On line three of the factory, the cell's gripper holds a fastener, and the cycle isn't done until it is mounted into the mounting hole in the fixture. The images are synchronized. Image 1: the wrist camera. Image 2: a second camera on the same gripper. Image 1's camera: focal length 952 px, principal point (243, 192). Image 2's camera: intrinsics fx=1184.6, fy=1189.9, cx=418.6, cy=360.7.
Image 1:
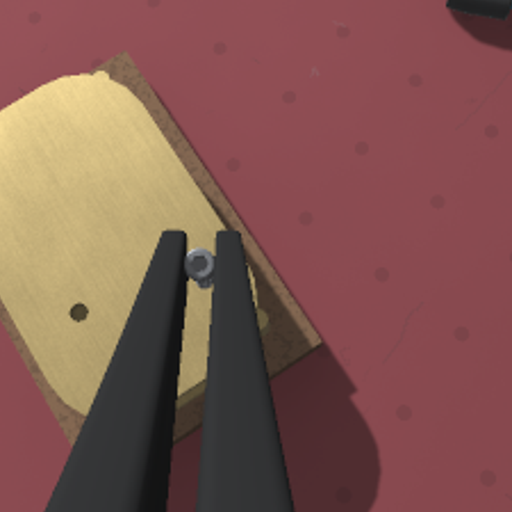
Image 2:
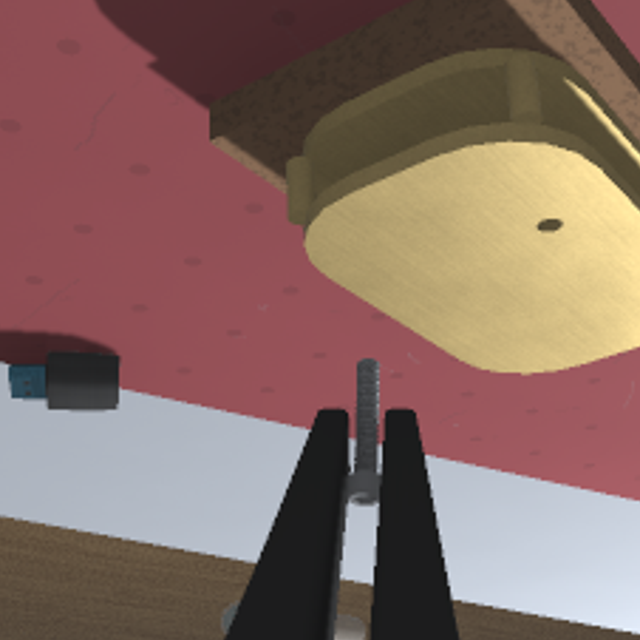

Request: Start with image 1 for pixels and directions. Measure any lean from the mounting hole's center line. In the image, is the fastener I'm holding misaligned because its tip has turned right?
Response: No

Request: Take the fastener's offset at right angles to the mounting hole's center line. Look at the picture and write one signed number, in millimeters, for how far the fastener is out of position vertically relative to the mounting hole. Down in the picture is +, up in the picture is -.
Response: -2.2 mm

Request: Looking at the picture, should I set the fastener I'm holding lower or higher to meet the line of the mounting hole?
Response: lower

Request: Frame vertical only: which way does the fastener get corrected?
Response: Toward the bottom

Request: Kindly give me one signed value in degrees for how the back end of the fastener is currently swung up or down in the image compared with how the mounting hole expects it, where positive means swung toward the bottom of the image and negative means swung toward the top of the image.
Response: +5°

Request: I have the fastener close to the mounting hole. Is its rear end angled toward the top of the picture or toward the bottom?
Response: Bottom

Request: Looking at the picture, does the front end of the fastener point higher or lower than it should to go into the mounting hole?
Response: higher

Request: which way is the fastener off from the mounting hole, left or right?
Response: right

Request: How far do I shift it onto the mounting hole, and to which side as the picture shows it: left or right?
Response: 33.5 mm to the left
